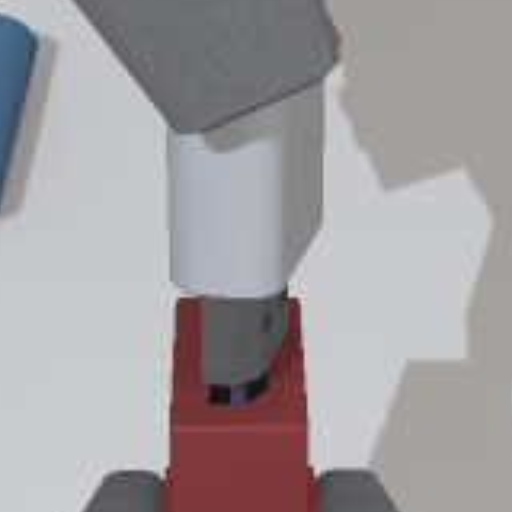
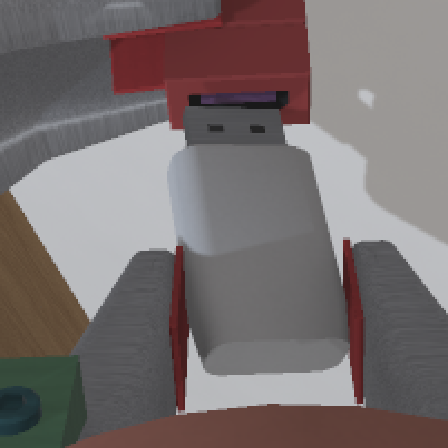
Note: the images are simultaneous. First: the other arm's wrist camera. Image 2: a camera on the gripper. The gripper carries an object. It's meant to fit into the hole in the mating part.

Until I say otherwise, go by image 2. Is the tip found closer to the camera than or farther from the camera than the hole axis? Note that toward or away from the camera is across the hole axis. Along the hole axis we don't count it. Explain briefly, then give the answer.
Image 2: tip at (229, 116), hole at (238, 103)
Image 1: tip at (249, 352), hole at (238, 357)
Let g be the gap along the axis, d the offset away from image 2's camera, and s the offset to the right in image 2
s ≈ -1.5 mm
In image 2 it looks 1.8 mm out along the axis: 0.76 g + 0.65 d = 1.8
In image 1 it looks 1.0 mm across the axis (right is positive): 1.0 d + 0.03 s = 1.0
Solving: g = 1.5 mm, d = 1.0 mm
Answer: Farther

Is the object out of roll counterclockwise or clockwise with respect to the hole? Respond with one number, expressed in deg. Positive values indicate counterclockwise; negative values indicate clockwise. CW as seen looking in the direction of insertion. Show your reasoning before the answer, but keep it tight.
Across its tip, its midline runs from (182, 115) to (274, 117)
Matched to the hole, that would run from (181, 123) to (276, 109)
So it's rolled about 15° clockwise
Answer: -15

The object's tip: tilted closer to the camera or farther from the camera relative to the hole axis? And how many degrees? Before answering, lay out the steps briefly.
If it were straight, the object would be seen about 50° from end-on
It's seen about 50° from end-on
Its back end leans 50 - 50 = 0°
Answer: 0°

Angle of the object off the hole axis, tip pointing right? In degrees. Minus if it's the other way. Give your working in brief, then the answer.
Tip at (229, 116)
30 mm back along its center line: (263, 289)
If it were straight, that would be at (233, 292)
The difference has a component of 30.3 px right
At about 7.65 px/mm, that's 30.3 / 7.65 = 4.0 mm
Its back end leans asin(4.0 / 30) = 8° that way, so its tip points left
Answer: -8
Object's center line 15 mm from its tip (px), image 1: (249, 187)
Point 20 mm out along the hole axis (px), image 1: (236, 150)
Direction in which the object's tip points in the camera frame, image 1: [0.02, 0.90, 0.44]
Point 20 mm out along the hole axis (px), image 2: (242, 215)
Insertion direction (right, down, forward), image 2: [-0.03, -0.79, 0.61]
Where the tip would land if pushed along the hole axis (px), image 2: (228, 108)
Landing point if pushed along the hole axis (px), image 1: (249, 367)
